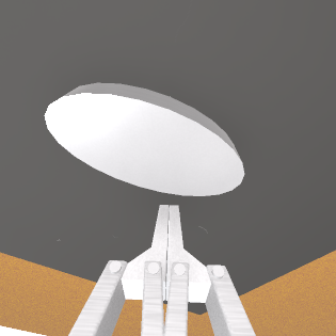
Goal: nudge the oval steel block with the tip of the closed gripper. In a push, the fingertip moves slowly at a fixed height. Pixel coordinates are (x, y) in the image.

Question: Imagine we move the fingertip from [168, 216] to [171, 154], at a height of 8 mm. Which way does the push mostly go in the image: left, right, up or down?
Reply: up

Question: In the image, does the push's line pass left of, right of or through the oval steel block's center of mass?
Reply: Right of it

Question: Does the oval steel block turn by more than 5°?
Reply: Yes.
